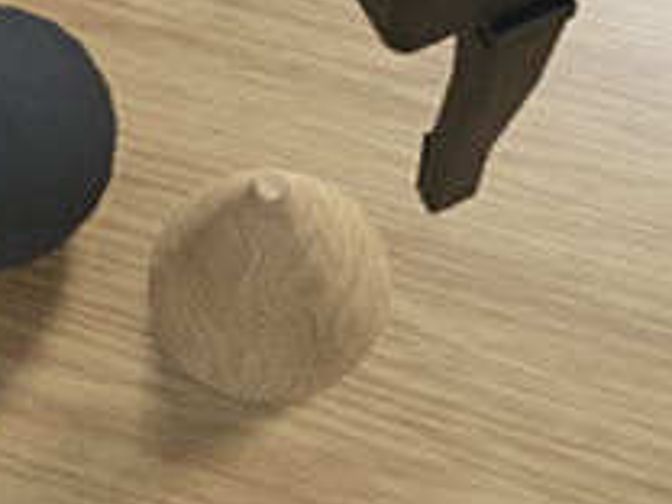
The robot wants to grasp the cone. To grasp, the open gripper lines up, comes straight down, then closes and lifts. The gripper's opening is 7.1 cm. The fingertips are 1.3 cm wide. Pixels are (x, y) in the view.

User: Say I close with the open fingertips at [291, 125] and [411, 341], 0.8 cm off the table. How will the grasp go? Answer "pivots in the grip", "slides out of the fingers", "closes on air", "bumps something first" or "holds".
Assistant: slides out of the fingers
